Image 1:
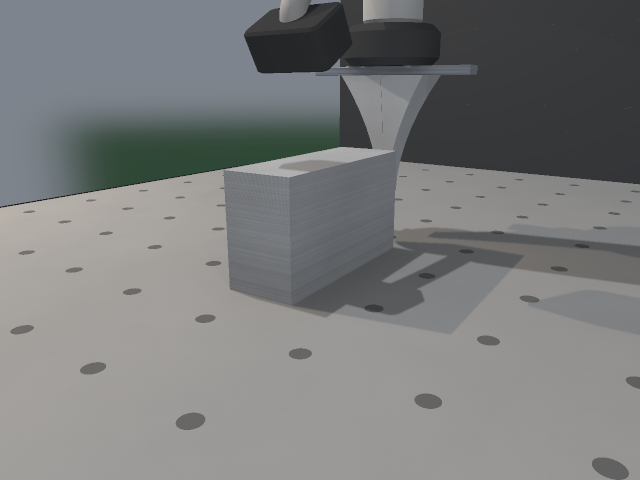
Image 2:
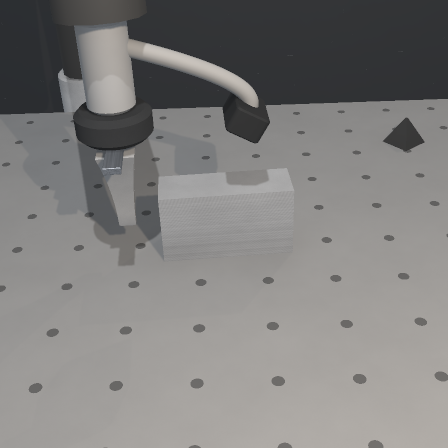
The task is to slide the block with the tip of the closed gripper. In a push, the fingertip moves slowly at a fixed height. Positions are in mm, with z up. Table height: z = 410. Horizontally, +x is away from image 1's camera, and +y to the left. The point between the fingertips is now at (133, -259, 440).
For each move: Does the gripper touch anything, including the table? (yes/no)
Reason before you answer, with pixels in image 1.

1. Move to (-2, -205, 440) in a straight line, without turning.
Path of the gripper's tip: (387, 193) to (311, 247)
Height above the table: 30 mm to 30 mm
After 22 mm, a finger hits the block at (373, 149).
Answer: yes
